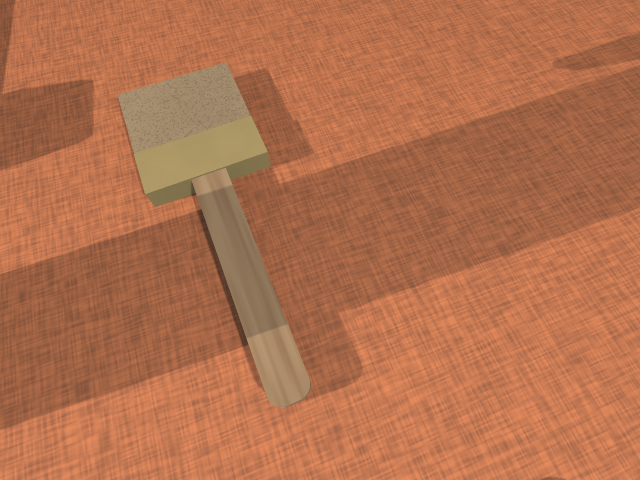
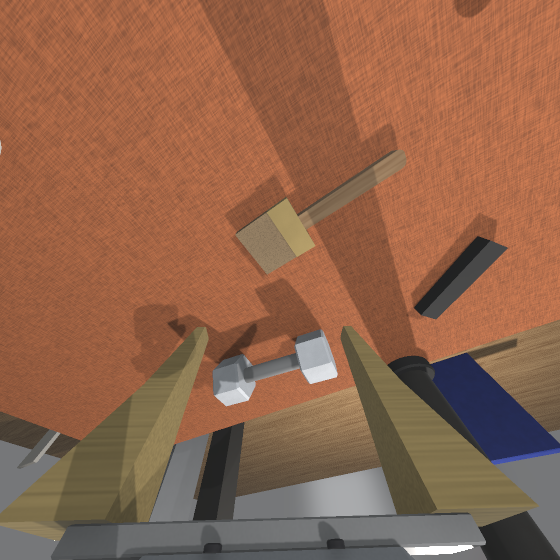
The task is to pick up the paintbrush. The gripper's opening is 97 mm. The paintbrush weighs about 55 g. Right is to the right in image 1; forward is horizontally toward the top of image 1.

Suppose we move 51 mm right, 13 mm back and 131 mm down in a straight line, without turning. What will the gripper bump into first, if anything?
The paintbrush
